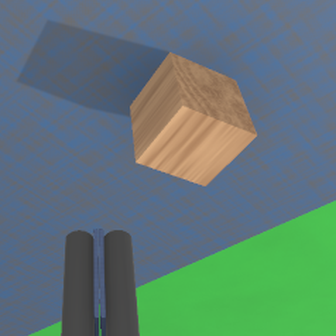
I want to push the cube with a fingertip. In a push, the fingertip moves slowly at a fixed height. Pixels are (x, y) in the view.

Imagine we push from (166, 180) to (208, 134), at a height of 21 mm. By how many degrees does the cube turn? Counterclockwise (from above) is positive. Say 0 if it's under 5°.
39
